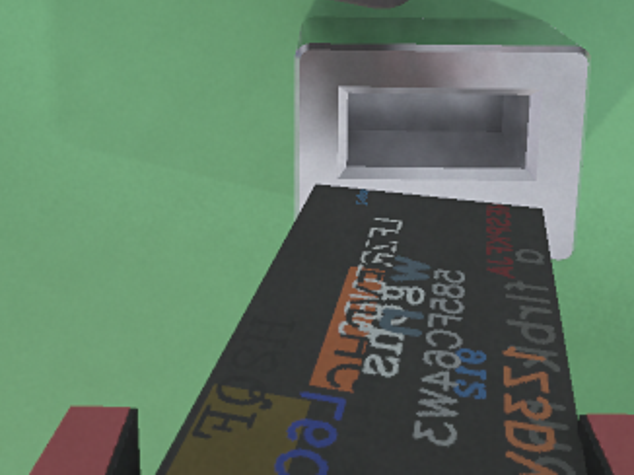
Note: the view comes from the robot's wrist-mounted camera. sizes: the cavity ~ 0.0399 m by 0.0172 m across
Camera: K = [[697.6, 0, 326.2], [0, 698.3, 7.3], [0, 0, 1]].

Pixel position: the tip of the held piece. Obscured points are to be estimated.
(423, 236)

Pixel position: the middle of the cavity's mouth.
(438, 134)

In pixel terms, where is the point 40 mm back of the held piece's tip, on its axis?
(395, 401)

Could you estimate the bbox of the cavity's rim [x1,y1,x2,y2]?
[346, 95, 532, 172]

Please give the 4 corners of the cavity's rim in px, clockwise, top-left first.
(347, 95), (532, 97), (527, 172), (346, 170)

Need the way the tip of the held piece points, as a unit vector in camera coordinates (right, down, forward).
[0.22, -0.18, 0.96]

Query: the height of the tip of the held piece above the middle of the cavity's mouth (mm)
32 mm

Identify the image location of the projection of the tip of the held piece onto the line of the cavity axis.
(465, 201)

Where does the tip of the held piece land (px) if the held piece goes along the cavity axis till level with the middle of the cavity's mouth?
(405, 163)

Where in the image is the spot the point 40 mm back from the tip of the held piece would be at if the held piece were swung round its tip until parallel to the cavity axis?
(466, 407)

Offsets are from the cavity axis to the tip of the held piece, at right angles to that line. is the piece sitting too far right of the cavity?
no

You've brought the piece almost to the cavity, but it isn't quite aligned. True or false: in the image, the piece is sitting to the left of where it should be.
True

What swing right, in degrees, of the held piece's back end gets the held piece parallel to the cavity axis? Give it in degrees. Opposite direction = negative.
12

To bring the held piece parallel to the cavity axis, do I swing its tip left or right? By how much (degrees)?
Left, 12°

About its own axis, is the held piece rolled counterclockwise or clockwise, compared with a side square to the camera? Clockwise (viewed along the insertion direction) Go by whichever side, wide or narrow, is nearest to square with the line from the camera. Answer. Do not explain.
Counterclockwise

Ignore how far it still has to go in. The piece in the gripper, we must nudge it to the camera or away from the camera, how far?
To the camera, 4 mm.
